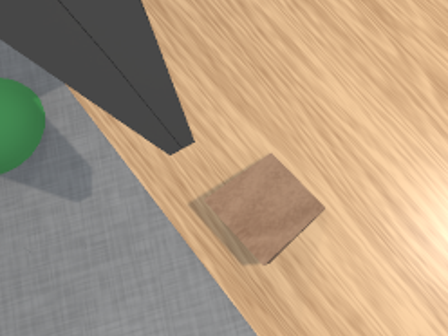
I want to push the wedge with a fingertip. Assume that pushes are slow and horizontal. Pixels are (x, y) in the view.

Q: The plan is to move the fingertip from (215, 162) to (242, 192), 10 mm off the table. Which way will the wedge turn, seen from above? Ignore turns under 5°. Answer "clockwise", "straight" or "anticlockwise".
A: straight
